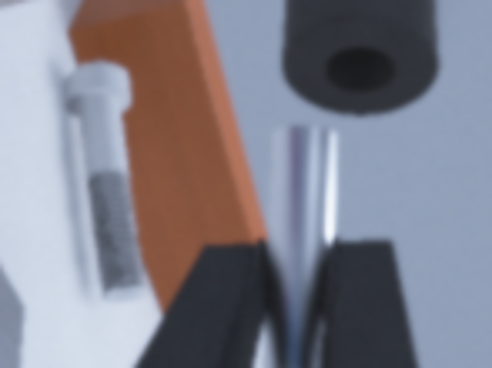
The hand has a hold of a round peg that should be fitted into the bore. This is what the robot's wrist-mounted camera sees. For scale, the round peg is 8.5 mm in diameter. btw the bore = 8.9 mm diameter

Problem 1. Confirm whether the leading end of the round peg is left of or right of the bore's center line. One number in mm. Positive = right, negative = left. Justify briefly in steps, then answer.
Tip at (304, 135), bore at (360, 70)
Gap along the axis ≈ 2.3 mm
Pushed straight in, it lands at (304, 122)
Its miss has a component of 54.2 px left
Scale that way ≈ 7.72 px/mm
Offset = 54.2 / 7.72 = 7.0 mm
So: -7.0
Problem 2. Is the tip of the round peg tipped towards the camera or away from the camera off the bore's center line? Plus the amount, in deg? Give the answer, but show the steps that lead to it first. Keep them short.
If it were straight, the round peg would be seen about 54° from end-on
It's seen about 72° from end-on
Its back end leans 72 - 54 = 18° away from the camera, so its tip points towards the camera
So: towards, 18°
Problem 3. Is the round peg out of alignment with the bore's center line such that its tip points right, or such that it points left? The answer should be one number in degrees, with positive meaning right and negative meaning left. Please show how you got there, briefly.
Tip at (304, 135)
30 mm back along its center line: (295, 362)
If it were straight, that would be at (296, 342)
The difference has a component of 2.5 px left
At about 8.21 px/mm, that's 2.5 / 8.21 = 0.3 mm
Its back end leans asin(0.3 / 30) = 1° that way, so its tip points right
So: 1
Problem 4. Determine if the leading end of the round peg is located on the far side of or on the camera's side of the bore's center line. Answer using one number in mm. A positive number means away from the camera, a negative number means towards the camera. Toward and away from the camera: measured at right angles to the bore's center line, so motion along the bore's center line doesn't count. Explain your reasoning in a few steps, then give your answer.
Tip at (304, 135), bore at (360, 70)
Gap along the axis ≈ 2.3 mm
Pushed straight in, it lands at (304, 122)
Its miss has a component of 52.9 px away from the camera
Scale that way ≈ 4.78 px/mm
Offset = 52.9 / 4.78 = 11.1 mm
So: 11.1
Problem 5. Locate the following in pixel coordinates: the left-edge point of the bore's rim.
(324, 69)
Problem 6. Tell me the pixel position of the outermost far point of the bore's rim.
(359, 92)
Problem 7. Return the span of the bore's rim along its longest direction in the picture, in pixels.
71 px
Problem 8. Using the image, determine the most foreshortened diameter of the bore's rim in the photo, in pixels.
45 px
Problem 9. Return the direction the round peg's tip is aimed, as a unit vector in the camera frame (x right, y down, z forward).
[0.03, -0.96, 0.27]
